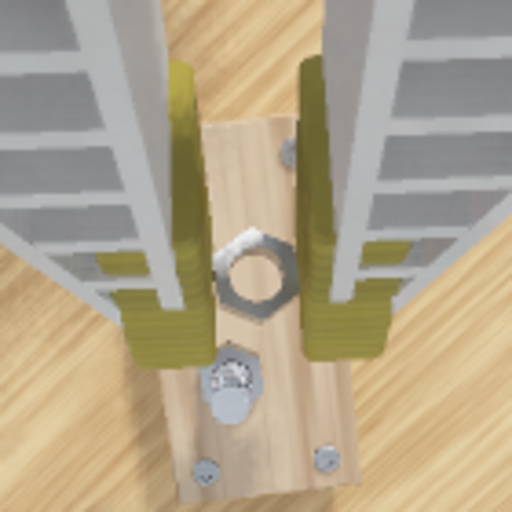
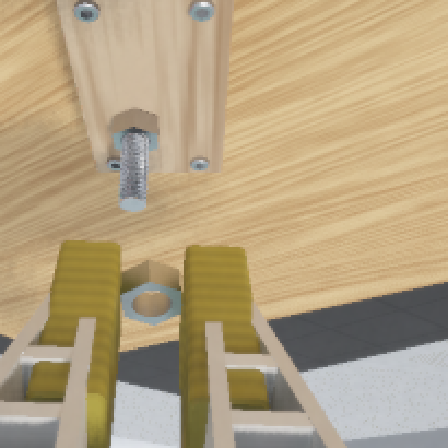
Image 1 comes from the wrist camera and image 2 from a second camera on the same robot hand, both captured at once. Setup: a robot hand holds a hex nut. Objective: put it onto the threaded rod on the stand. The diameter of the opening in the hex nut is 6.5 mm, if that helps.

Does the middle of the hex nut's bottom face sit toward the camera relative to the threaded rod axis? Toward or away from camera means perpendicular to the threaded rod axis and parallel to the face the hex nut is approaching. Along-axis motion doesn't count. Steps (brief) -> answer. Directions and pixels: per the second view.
The second view: leading end at [151, 280], threaded rod at [132, 205]
The first view: leading end at [254, 281], threaded rod at [229, 406]
Let g be the gap along the axis, d the offset away from the second view's camera, and s the offset to the right in the second view
s ≈ 4.1 mm
In the second view it looks 12.2 mm out along the axis: 0.88 g + 0.47 d - 0.01 s = 12.2
In the first view it looks -15.2 mm out along the axis: 0.27 g + 0.96 d - 0.09 s = -15.2
Solving: g = 26.1 mm, d = -22.8 mm
So: Yes

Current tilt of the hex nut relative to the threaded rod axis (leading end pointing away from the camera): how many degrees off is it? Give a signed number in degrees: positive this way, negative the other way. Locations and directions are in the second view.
20

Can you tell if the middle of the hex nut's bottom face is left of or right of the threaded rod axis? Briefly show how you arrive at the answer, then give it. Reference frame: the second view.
Leading end at [151, 280], threaded rod at [132, 205]
Gap along the axis ≈ 26.0 mm
Pushed straight on, it lands at [156, 146]
Its miss has a component of 21.3 px right
Scale that way ≈ 5.14 px/mm
Offset = 21.3 / 5.14 = 4.1 mm
So: Right
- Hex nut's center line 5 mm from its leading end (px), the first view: [257, 274]
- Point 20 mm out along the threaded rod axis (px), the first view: [227, 447]
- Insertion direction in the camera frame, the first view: [-0.06, -0.24, 0.97]
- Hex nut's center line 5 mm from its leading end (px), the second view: [152, 304]
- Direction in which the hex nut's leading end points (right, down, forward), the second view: [-0.03, -0.75, 0.67]
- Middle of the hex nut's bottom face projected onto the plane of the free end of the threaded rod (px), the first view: [254, 251]
